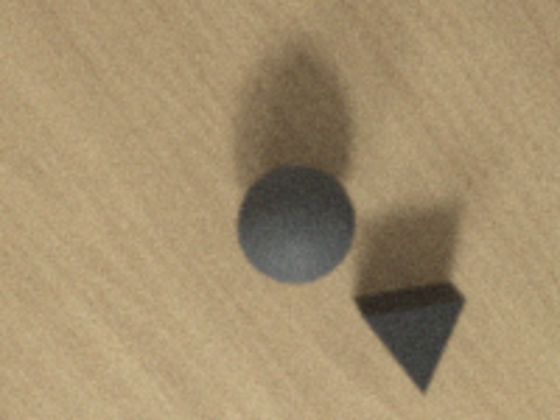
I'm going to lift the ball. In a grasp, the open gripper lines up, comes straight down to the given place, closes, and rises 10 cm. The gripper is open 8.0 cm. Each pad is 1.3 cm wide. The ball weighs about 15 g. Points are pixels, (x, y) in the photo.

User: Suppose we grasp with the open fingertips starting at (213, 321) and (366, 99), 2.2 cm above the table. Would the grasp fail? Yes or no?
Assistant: No
